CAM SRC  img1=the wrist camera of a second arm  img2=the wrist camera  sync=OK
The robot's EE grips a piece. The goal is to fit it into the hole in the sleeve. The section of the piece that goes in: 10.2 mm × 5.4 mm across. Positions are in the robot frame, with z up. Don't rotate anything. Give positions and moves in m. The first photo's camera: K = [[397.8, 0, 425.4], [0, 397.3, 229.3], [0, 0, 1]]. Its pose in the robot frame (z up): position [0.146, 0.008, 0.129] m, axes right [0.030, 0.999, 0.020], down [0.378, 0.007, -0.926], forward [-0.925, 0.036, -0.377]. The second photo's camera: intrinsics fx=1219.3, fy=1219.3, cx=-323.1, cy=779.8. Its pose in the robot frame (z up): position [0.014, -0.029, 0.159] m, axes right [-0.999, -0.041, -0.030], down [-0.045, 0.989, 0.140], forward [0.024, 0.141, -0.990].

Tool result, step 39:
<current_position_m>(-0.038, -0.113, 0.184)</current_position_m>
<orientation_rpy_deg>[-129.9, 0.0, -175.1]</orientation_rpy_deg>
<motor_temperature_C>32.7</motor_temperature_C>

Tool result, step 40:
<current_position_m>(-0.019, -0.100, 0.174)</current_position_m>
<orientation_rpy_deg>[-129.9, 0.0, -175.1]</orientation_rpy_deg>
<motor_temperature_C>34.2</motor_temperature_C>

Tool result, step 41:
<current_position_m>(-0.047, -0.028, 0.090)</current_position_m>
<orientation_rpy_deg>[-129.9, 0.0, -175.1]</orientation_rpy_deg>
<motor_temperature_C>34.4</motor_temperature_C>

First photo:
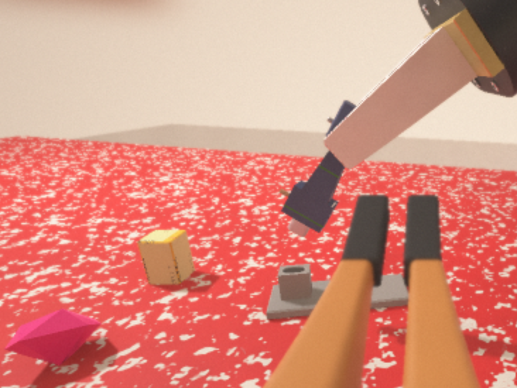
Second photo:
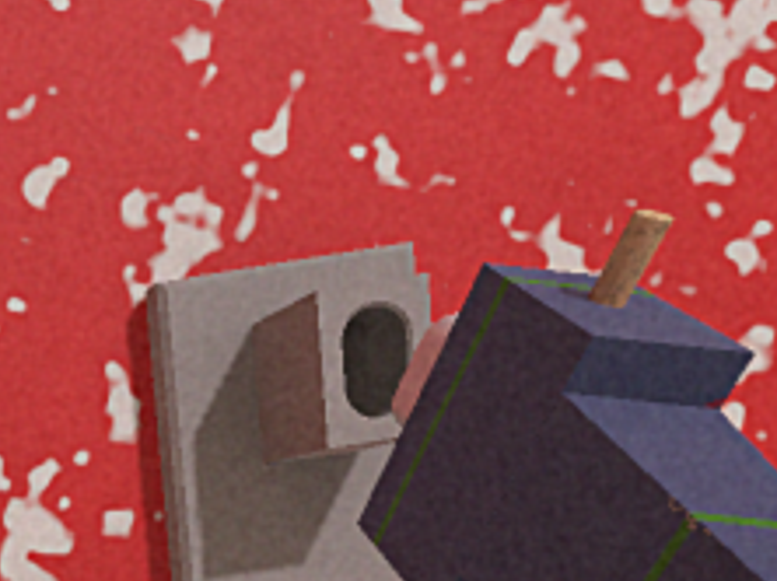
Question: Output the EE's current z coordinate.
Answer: 0.090 m
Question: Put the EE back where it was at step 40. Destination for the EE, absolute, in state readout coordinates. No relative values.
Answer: (-0.019, -0.100, 0.174)
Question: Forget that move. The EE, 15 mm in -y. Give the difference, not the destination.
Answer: (0.000, -0.015, 0.000)
